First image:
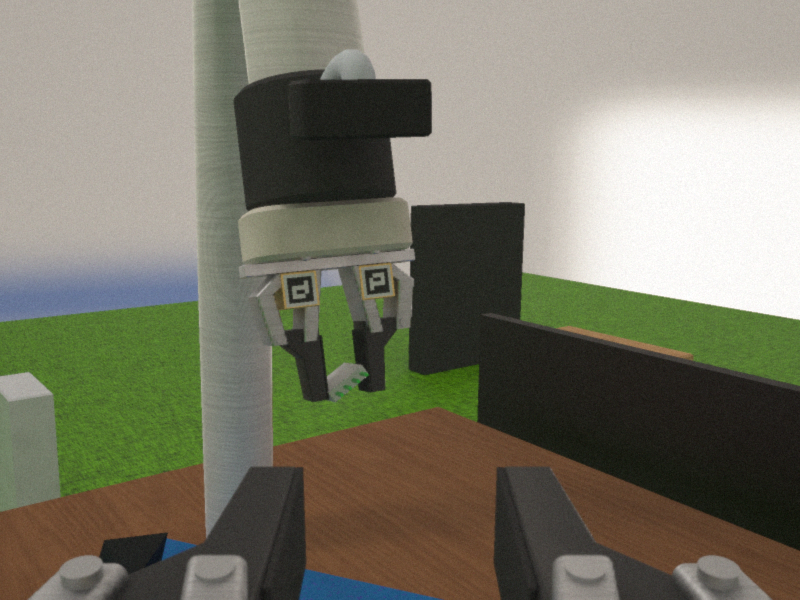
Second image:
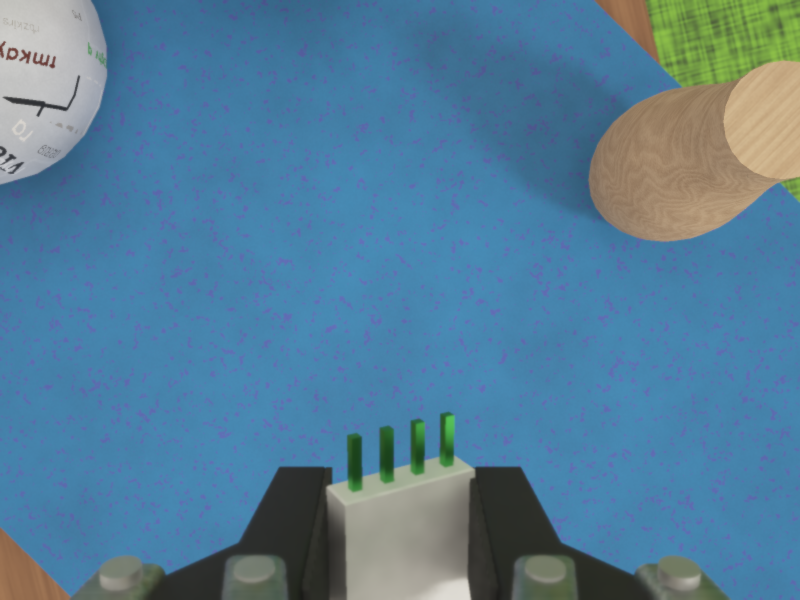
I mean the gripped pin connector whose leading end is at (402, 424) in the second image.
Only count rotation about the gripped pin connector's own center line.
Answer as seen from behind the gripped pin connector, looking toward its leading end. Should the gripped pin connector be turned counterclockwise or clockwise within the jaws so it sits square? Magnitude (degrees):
30° counterclockwise

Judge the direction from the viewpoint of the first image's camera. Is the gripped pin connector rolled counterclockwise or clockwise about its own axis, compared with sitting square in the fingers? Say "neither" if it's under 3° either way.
Counterclockwise
